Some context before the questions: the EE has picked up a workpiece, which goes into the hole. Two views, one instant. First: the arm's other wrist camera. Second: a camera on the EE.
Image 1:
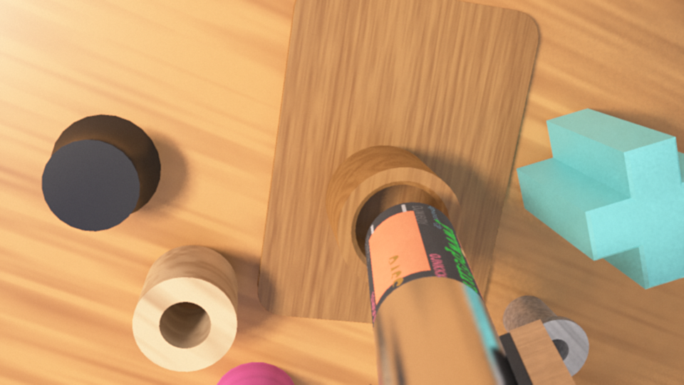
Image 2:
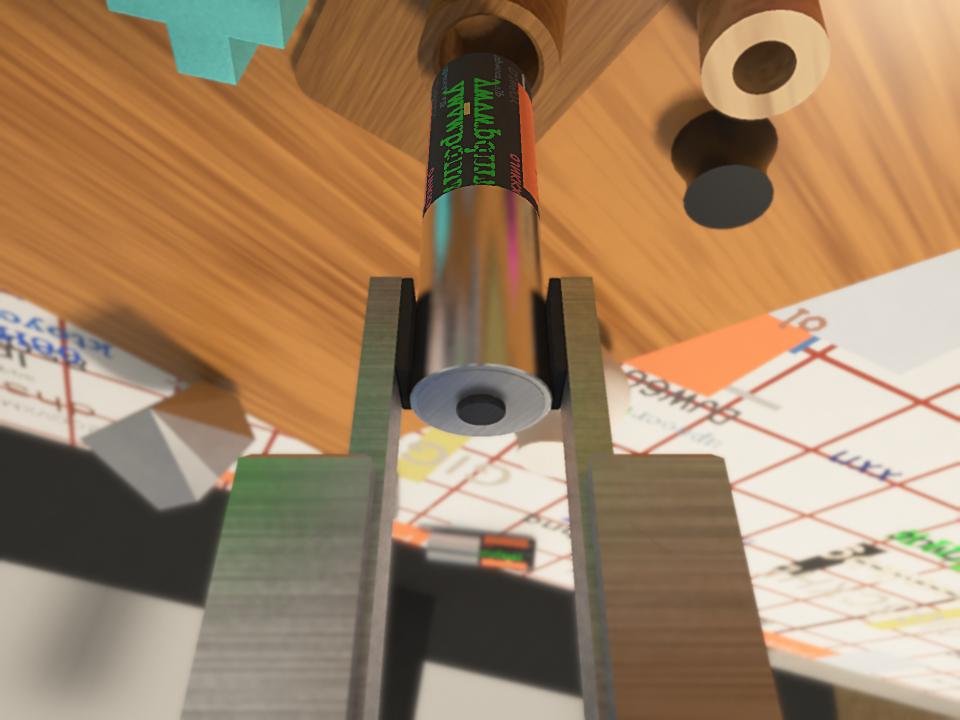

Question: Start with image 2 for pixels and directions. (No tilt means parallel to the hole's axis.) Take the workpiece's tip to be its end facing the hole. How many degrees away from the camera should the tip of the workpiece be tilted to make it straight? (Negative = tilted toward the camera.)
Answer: -2.1°

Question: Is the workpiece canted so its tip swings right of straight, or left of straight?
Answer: Left

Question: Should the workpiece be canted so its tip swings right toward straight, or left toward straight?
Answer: Right

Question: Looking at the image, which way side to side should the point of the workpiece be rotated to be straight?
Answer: Right
